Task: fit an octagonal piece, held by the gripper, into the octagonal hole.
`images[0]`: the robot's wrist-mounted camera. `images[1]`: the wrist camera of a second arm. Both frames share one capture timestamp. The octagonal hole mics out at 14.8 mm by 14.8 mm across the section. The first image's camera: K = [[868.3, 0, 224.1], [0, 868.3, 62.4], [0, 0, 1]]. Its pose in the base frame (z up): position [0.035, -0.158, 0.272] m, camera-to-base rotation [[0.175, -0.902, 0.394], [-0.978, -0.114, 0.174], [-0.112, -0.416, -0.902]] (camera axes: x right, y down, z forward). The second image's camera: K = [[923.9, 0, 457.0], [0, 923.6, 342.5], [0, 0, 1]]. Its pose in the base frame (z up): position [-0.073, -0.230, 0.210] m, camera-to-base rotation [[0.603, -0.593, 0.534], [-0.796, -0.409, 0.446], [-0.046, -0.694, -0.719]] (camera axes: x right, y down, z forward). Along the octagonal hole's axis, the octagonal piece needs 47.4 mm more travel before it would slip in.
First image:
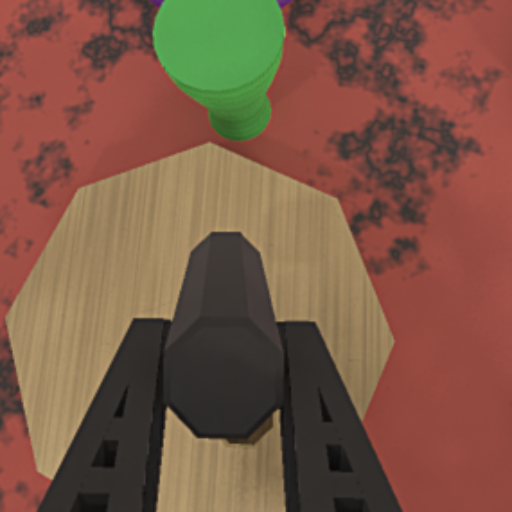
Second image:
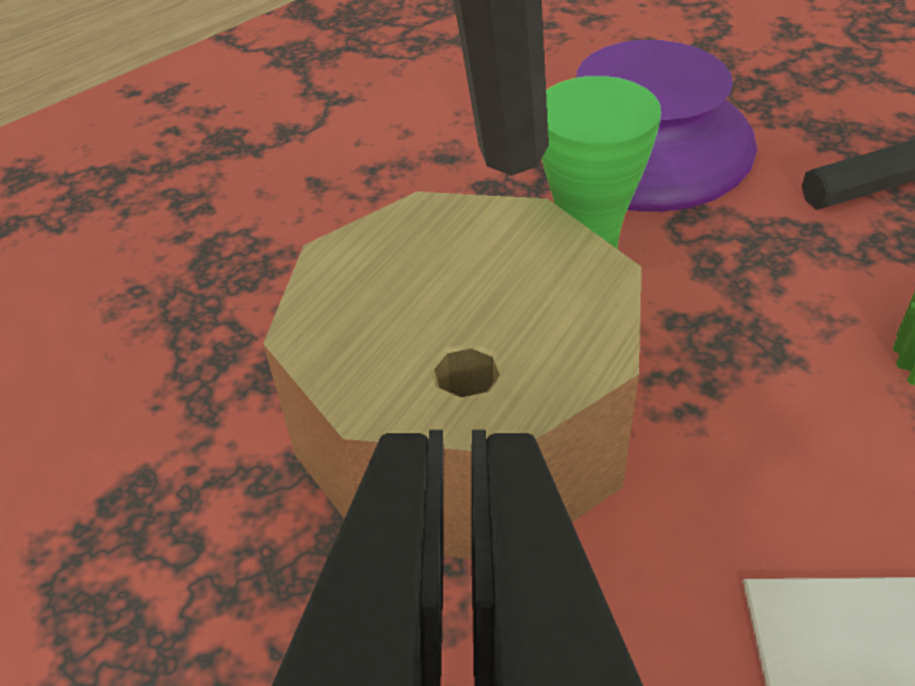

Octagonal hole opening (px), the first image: (242, 410)
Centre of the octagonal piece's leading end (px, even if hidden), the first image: (225, 266)
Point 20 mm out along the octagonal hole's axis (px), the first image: (234, 406)
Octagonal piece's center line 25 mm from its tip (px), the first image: (224, 291)
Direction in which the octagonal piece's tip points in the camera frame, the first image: [0.00, 0.06, 1.00]
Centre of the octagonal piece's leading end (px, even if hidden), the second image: (513, 147)
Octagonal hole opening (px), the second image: (466, 369)
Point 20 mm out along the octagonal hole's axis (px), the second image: (462, 309)
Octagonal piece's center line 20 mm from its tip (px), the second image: (507, 90)
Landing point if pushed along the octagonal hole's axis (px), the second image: (514, 304)
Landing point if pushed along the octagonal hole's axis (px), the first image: (245, 304)

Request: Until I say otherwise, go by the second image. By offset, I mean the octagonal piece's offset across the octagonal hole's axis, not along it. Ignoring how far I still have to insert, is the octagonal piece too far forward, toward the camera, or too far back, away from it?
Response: It's too far back.

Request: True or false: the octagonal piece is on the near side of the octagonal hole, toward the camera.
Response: False

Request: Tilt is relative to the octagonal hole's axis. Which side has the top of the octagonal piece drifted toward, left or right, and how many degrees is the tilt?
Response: Left, 4°

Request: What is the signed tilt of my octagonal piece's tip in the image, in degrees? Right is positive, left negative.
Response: 4°

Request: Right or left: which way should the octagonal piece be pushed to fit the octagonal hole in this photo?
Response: It should be pushed to the left.

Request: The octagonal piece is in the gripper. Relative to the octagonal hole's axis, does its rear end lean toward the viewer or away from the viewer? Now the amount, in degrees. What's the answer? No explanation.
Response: 22° toward

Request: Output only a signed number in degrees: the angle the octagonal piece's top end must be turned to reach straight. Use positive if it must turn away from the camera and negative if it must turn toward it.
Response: 22
